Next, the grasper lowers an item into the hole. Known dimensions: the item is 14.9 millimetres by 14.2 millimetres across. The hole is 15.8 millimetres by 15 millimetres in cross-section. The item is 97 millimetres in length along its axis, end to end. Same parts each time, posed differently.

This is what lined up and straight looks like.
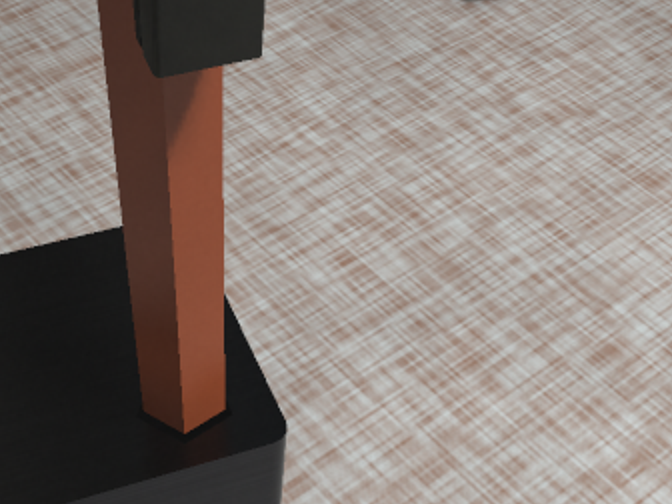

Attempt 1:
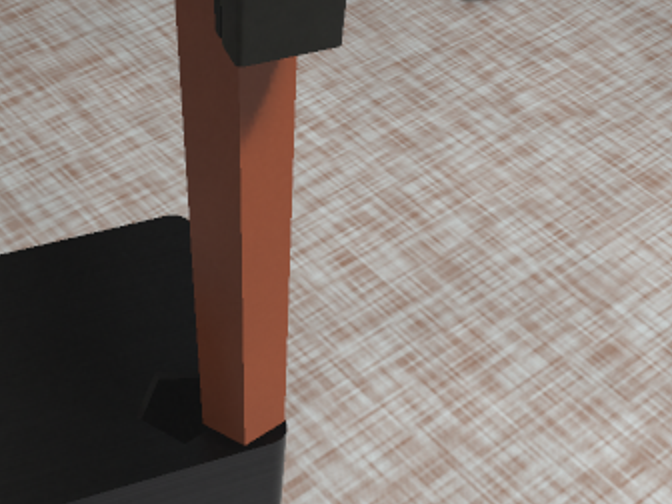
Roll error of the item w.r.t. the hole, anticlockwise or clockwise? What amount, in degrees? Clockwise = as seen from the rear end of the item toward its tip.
0°
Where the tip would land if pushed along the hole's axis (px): (243, 417)

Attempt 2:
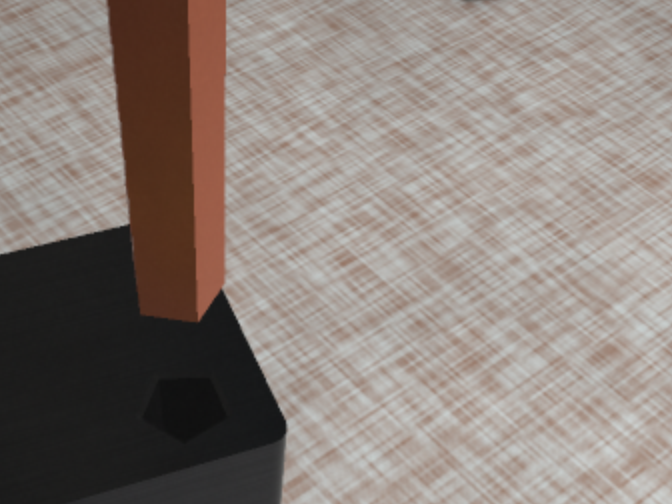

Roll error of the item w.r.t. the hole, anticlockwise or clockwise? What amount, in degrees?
Anticlockwise, 25°
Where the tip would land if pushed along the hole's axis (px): (183, 404)

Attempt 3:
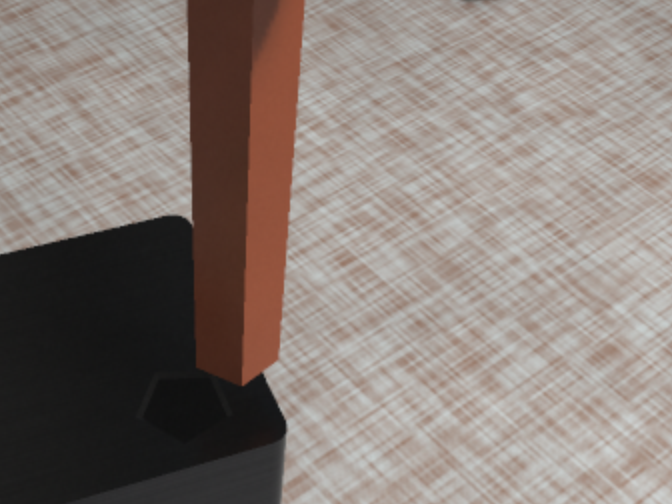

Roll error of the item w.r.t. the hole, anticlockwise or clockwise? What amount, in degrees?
Anticlockwise, 6°
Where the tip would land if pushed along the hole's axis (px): (235, 388)

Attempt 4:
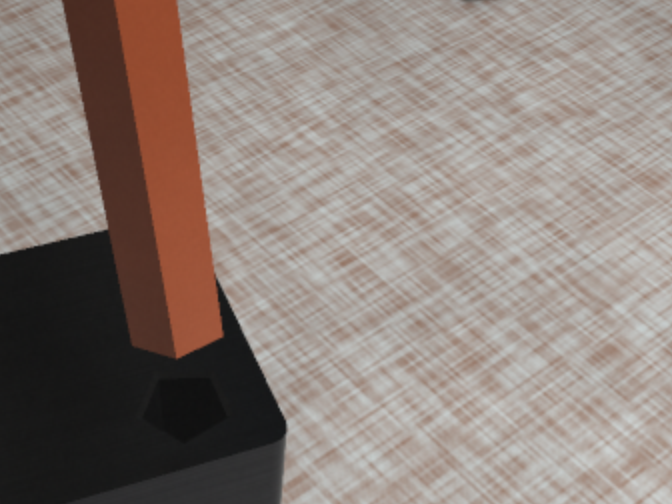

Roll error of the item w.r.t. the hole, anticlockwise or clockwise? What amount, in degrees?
0°
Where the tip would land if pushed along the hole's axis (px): (183, 423)

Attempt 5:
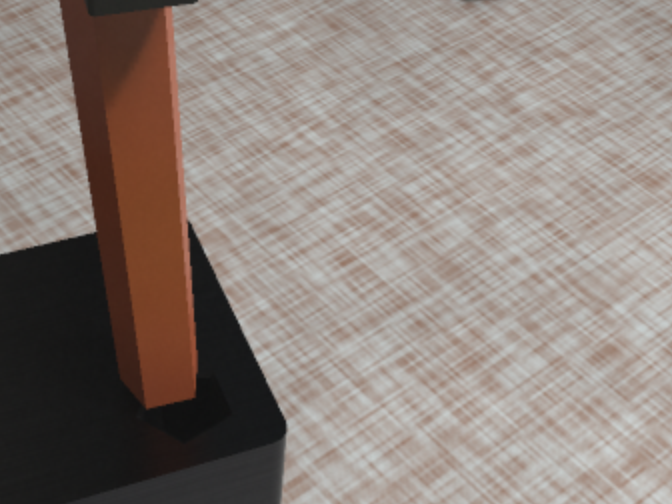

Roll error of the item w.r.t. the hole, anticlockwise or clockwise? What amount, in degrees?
Clockwise, 21°
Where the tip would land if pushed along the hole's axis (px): (162, 385)

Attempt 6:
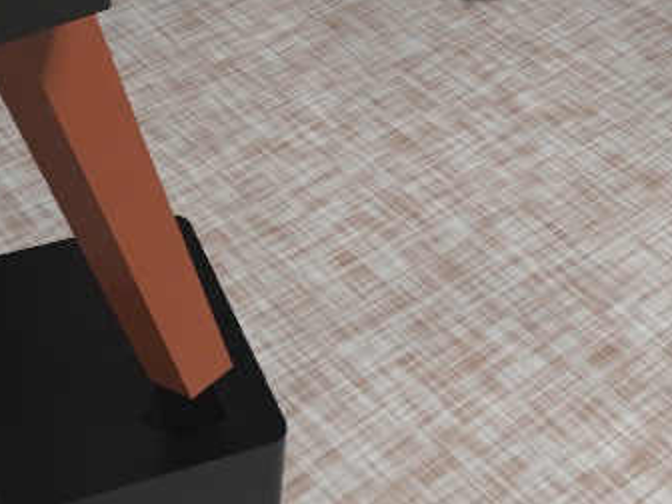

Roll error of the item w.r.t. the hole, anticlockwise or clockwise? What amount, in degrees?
0°
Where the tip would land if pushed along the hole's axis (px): (193, 407)

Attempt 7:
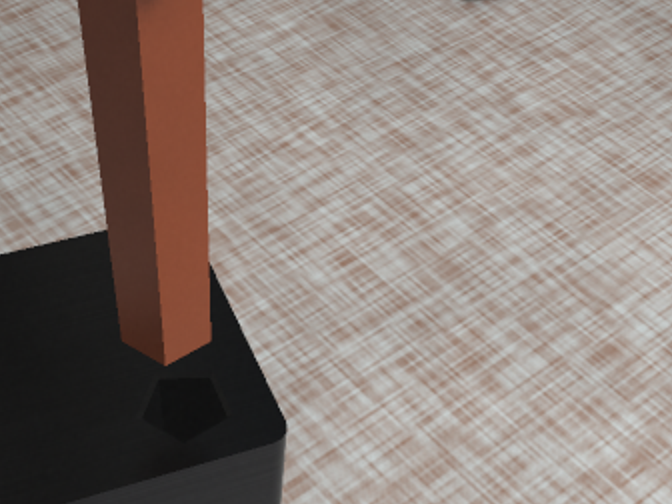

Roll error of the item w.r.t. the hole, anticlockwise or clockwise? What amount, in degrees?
Clockwise, 1°
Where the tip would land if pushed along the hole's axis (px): (172, 406)
